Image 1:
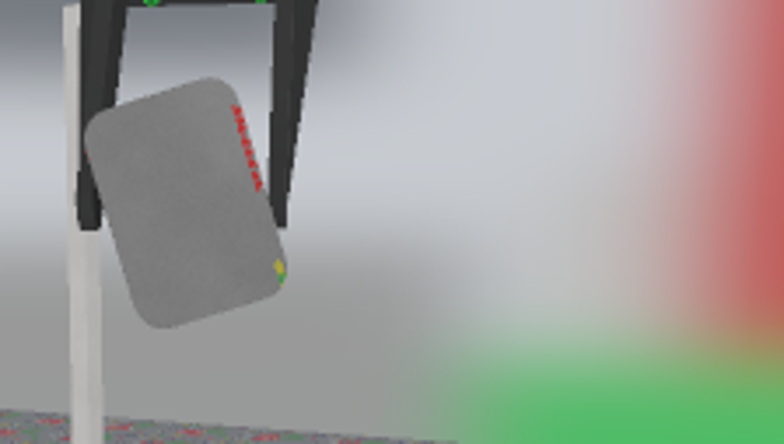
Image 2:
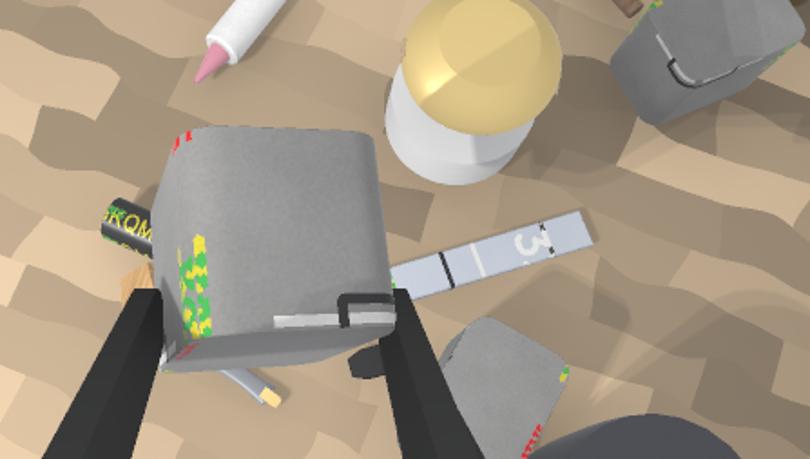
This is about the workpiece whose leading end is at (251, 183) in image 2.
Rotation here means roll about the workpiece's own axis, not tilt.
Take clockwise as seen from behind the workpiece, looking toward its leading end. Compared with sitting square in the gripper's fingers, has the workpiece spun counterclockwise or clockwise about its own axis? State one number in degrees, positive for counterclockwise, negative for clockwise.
-17
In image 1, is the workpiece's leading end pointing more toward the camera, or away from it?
toward
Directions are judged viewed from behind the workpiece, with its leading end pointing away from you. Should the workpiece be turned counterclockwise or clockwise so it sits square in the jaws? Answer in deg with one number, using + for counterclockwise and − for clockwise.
+17
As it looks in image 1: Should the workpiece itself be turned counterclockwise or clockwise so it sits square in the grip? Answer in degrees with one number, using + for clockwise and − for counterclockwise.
+17
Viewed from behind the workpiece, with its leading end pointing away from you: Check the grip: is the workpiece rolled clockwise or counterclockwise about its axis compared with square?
clockwise
